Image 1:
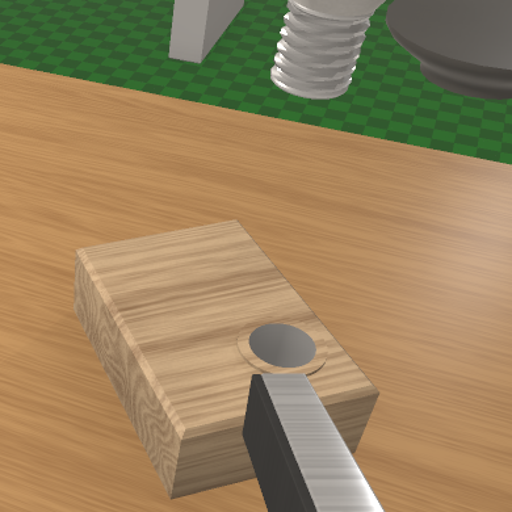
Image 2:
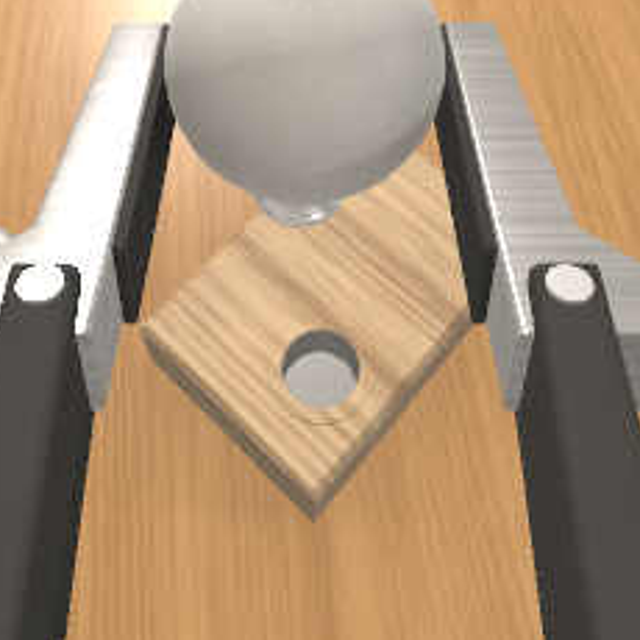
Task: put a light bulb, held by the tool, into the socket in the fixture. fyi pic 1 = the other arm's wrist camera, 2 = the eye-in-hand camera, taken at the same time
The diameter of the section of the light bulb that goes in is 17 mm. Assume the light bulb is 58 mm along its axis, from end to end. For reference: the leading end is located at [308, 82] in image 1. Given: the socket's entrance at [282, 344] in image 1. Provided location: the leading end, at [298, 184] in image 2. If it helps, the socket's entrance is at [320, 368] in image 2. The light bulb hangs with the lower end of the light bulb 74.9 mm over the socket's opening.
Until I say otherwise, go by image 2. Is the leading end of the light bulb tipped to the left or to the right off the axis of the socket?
left
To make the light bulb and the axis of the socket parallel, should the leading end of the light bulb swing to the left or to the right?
right
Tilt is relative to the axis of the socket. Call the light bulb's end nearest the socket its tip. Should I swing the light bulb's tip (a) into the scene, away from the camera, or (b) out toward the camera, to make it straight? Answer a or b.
b
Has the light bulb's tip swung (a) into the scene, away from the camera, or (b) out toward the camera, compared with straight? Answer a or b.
a
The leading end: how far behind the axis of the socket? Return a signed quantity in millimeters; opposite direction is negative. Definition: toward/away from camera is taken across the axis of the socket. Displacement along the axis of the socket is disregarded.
8.5
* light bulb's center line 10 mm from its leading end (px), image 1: [322, 34]
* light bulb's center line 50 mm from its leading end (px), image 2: [306, 17]
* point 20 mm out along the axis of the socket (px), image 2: [321, 339]
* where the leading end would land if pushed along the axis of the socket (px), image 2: [300, 331]
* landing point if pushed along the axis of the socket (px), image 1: [246, 344]
